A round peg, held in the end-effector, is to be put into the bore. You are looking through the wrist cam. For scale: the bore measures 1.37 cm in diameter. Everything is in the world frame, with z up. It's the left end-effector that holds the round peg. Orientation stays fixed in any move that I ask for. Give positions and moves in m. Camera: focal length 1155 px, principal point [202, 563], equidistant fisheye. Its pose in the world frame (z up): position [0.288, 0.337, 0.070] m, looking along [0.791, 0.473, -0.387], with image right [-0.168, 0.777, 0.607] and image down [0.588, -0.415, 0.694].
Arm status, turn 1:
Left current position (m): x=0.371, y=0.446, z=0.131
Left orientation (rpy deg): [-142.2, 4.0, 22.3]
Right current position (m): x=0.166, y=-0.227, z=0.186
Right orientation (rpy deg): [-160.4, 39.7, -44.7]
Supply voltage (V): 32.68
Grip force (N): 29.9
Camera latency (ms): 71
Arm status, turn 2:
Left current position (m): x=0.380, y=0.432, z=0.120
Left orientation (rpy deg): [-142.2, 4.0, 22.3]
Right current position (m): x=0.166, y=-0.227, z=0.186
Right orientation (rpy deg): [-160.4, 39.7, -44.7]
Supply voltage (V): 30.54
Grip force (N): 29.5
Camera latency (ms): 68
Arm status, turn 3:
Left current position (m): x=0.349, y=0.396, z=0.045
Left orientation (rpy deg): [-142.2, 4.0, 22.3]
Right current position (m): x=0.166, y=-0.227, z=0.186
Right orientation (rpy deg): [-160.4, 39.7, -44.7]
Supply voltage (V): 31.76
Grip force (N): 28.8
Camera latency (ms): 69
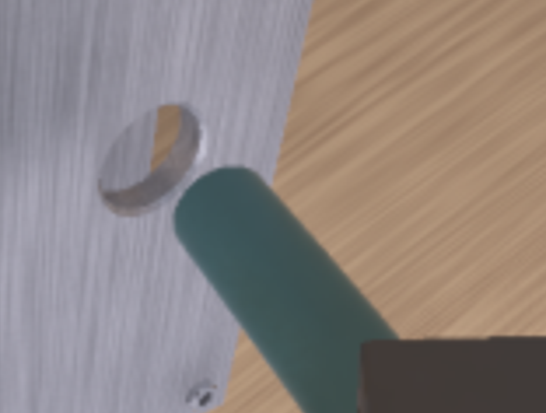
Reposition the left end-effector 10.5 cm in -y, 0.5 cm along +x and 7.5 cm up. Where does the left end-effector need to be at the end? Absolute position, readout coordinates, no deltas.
x=0.354, y=0.291, z=0.120
